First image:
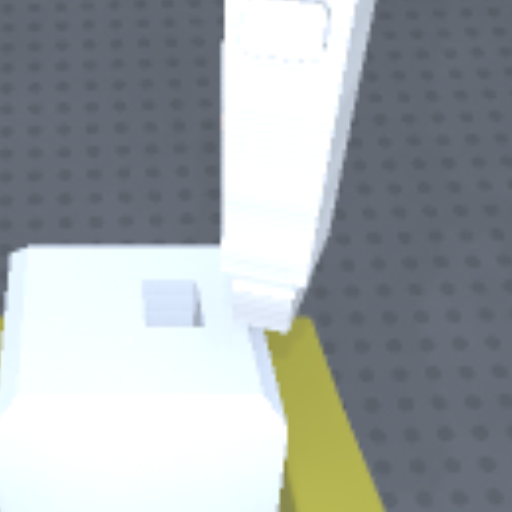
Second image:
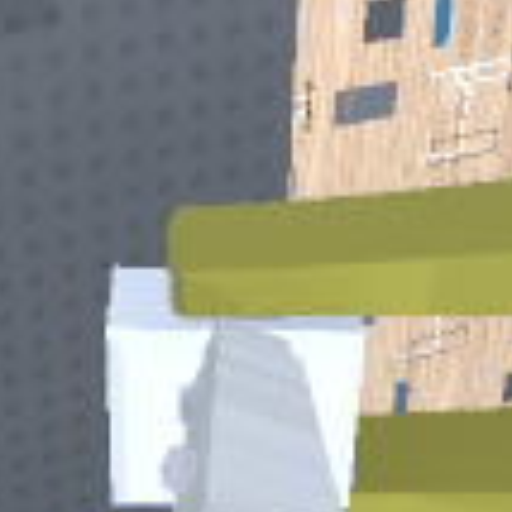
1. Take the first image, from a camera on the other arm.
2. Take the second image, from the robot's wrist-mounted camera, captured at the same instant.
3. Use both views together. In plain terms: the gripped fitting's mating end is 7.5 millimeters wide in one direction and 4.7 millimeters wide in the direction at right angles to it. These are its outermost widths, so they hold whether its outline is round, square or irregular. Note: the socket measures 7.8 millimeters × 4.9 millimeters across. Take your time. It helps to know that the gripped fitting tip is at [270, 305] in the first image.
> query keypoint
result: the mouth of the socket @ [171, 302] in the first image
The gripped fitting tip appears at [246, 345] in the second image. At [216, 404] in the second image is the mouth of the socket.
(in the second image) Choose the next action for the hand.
Roll the gripped fitting 22° counterclockwise, as seen from its back end. Move the gripped fitting 3 mm left and 8 mm farther from the camera. Then push it straight in.
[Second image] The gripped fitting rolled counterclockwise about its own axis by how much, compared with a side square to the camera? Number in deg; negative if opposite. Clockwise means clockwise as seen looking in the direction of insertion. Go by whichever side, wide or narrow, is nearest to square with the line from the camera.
-26
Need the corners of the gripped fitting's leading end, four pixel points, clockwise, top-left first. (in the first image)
[254, 278], [307, 288], [287, 334], [231, 322]
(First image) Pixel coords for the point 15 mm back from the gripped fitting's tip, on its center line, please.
[288, 140]
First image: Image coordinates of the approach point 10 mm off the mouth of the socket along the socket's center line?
[177, 199]
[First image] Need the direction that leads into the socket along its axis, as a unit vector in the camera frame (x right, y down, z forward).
[0.00, 0.84, 0.55]
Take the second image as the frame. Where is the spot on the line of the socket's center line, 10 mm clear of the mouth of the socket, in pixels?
[216, 457]
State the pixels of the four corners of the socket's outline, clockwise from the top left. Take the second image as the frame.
[179, 384], [254, 385], [252, 424], [179, 424]
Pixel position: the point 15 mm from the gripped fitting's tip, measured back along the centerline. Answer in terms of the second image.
[249, 426]
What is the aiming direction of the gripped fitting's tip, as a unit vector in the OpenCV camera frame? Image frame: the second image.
[0.01, -0.60, 0.80]
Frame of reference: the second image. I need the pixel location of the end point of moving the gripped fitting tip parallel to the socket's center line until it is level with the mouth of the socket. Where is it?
[245, 338]
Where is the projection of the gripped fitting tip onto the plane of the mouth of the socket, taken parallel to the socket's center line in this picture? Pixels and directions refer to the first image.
[268, 320]
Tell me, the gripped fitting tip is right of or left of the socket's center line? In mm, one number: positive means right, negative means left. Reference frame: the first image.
+8
